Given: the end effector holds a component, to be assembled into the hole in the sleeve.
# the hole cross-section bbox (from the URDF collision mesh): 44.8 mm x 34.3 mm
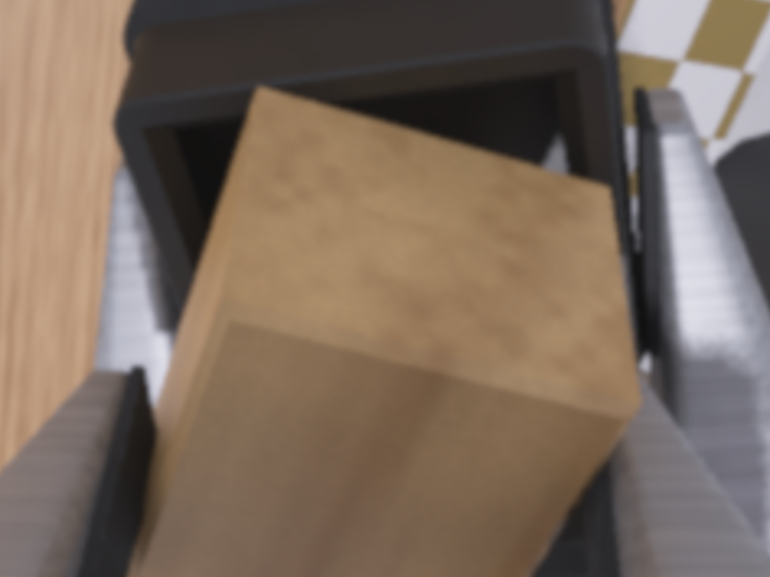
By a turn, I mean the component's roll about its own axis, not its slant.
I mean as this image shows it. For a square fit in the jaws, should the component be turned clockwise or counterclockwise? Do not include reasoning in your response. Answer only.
Counterclockwise
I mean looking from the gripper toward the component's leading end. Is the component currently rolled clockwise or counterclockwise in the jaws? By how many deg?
20° clockwise
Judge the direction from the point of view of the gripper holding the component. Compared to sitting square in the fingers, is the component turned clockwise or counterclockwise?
Clockwise
